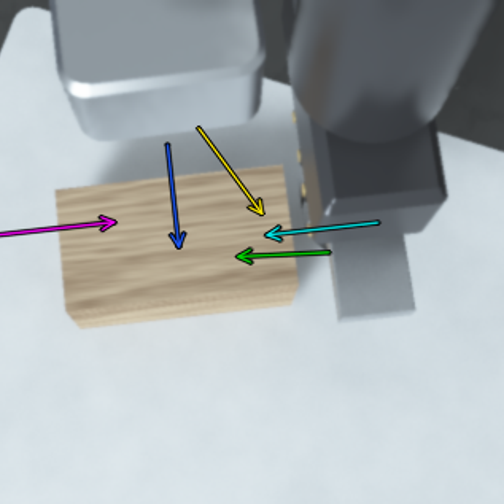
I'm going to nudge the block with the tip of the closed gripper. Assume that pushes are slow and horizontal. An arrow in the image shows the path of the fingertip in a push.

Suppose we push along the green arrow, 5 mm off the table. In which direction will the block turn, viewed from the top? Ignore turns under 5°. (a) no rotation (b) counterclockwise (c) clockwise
a
